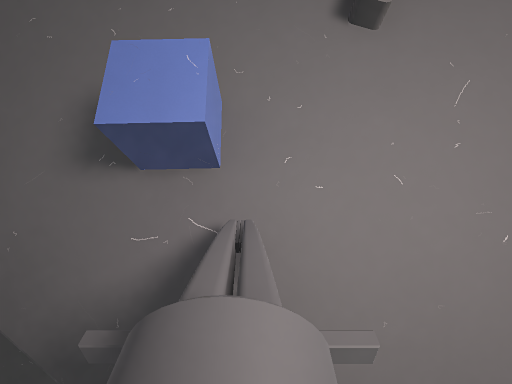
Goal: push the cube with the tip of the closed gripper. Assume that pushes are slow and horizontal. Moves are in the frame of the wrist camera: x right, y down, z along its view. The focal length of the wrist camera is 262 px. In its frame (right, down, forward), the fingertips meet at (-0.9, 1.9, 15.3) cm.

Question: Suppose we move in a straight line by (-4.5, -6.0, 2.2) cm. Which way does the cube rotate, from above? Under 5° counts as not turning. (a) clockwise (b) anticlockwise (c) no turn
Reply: c
